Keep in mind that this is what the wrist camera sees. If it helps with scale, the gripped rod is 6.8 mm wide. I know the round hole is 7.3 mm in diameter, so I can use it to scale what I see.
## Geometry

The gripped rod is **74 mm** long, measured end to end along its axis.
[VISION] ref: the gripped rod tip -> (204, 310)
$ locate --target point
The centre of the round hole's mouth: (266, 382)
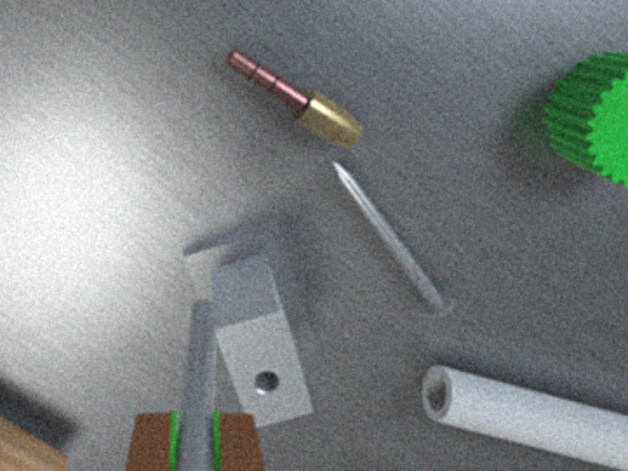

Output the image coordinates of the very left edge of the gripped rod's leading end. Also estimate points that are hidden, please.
(191, 311)

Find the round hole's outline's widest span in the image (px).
24 px

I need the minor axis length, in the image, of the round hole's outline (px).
21 px

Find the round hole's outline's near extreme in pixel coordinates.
(265, 372)

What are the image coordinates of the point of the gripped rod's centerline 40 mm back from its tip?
(196, 430)

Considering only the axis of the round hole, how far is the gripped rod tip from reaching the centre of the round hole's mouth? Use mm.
9.0 mm

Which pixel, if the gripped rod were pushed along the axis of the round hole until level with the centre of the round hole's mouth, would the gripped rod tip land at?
(203, 291)

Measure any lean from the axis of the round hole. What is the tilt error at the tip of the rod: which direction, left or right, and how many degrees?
Right, 3.2°

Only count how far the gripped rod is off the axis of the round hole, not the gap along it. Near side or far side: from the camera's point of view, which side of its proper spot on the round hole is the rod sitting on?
Near side
